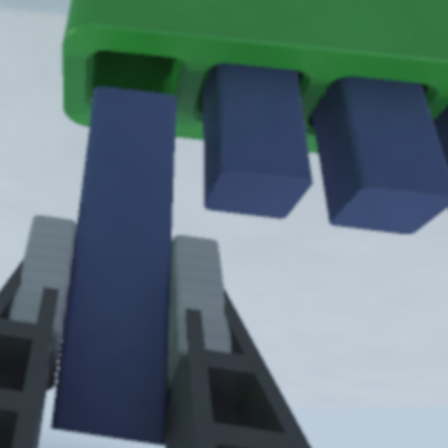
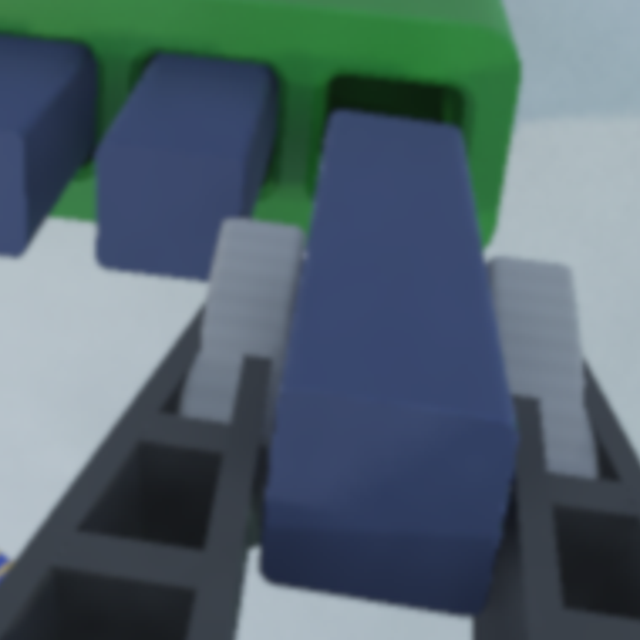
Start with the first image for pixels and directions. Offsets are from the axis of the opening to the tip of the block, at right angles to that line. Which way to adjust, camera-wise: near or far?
Far.
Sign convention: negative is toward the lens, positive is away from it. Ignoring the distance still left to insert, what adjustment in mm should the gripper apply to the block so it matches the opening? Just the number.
0.9
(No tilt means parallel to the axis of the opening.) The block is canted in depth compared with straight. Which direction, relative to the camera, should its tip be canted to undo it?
Away from the camera
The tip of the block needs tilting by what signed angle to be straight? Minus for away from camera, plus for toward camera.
-5°
